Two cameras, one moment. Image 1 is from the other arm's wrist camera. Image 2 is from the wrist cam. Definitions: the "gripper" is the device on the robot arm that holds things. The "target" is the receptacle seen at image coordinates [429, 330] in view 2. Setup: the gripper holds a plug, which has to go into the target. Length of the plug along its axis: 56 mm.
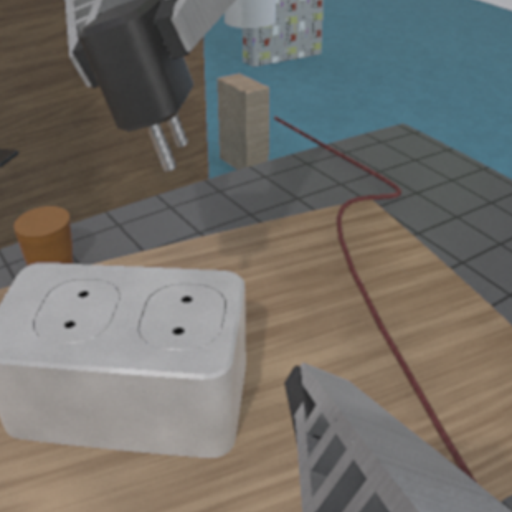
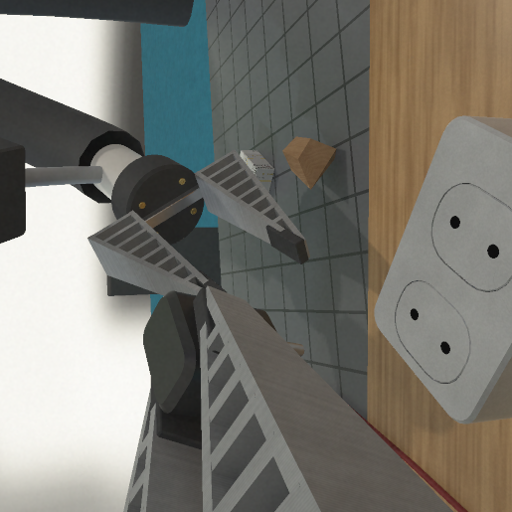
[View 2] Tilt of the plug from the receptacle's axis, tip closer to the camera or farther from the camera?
farther

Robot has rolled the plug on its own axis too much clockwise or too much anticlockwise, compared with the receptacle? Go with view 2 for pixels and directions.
clockwise

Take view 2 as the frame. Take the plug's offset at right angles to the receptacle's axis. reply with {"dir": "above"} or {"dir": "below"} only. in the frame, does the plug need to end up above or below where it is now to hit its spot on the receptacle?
{"dir": "above"}

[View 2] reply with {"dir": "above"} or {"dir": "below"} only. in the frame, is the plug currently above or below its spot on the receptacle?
{"dir": "below"}

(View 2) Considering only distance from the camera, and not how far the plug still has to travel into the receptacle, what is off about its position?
It is too close to the camera

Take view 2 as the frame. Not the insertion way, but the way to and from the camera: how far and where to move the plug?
12.1 mm farther from the camera

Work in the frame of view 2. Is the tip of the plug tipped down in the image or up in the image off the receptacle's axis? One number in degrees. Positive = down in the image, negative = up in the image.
11

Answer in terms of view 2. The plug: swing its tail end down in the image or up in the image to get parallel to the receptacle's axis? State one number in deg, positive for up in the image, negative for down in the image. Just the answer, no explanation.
-11
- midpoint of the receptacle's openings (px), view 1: (182, 314)
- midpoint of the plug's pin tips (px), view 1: (176, 156)
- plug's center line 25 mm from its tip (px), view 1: (151, 93)
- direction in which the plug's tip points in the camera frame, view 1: [0.29, 0.76, 0.58]
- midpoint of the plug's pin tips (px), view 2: (313, 372)
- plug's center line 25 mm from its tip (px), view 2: (250, 361)
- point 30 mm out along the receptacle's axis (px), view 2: (361, 335)
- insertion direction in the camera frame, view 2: [0.96, 0.00, 0.28]
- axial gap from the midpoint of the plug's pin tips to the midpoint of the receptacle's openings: 58.7 mm
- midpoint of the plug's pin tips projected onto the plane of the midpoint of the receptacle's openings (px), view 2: (458, 358)
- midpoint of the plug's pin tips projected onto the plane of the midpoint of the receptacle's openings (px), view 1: (186, 289)

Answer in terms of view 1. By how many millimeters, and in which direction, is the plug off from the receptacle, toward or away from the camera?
16.1 mm away from the camera

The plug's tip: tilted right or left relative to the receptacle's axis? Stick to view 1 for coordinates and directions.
right
